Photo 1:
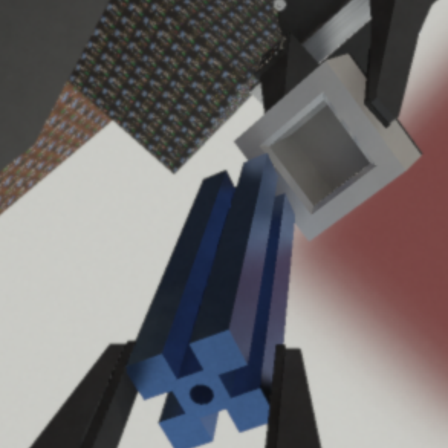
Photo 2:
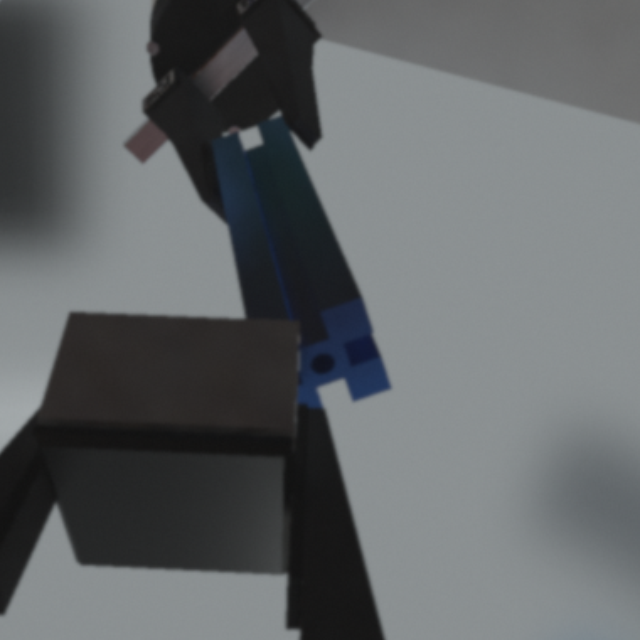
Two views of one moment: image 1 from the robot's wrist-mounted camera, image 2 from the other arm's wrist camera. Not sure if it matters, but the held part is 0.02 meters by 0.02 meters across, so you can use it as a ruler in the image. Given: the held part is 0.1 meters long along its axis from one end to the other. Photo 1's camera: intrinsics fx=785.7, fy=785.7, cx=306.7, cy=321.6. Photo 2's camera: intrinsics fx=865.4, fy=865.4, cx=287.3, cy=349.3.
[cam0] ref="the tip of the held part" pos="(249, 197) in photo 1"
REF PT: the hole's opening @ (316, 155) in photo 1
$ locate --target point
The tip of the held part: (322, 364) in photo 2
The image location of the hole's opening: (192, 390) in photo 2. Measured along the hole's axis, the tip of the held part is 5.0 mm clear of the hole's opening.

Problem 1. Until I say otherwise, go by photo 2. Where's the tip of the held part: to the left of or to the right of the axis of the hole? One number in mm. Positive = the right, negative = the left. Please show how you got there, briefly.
Tip at (322, 364), hole at (192, 390)
Gap along the axis ≈ 5.0 mm
Pushed straight in, it lands at (322, 386)
Its miss has a component of 129.0 px to the right
Scale that way ≈ 5.91 px/mm
Offset = 129.0 / 5.91 = 21.8 mm
Answer: 21.8
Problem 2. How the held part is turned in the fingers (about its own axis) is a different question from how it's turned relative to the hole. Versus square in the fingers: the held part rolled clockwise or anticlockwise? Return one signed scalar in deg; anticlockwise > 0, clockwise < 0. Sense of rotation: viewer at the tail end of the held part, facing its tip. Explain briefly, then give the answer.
Across its tip, its midline runs from (268, 383) to (378, 344)
Square in the fingers, that would run from (280, 398) to (367, 327)
So it's rolled about 24° anticlockwise
Answer: 24
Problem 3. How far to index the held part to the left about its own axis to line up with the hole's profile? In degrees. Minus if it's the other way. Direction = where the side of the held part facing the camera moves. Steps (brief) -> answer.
Across its tip, its midline runs from (268, 383) to (378, 344)
Matched to the hole, that would run from (265, 368) to (379, 359)
So it's rolled about 18° to the left
Answer: -18
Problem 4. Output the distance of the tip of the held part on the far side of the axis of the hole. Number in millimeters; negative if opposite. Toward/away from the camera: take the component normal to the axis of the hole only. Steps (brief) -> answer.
Photo 2: tip at (322, 364), hole at (192, 390)
Photo 1: tip at (249, 197), hole at (316, 155)
Let g be the gap along the axis, d the offset away from photo 2's camera, and s the offset to the right in photo 2
s ≈ 21.8 mm
In photo 2 it looks 7.8 mm out along the axis: 0.78 g - 0.63 d + 0.06 s = 7.8
In photo 1 it looks -0.1 mm across the axis (down is positive): 0.98 d + 0.18 s = -0.1
Solving: g = 5.0 mm, d = -4.1 mm
Answer: -4.1
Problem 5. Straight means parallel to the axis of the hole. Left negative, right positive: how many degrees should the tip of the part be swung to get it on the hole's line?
-9°
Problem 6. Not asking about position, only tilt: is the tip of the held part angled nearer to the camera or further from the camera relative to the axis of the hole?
Nearer
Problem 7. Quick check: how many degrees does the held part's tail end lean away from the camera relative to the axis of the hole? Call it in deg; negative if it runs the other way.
16
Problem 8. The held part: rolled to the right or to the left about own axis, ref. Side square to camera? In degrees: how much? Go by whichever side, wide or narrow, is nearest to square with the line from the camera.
2 deg left
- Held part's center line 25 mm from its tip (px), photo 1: (241, 230)
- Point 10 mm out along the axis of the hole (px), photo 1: (305, 162)
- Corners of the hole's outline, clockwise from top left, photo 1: (266, 147), (322, 100), (369, 164), (312, 207)
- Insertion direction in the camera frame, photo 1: [0.32, -0.38, 0.87]
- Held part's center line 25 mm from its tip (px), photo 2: (301, 294)
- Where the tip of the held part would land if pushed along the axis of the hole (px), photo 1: (256, 193)
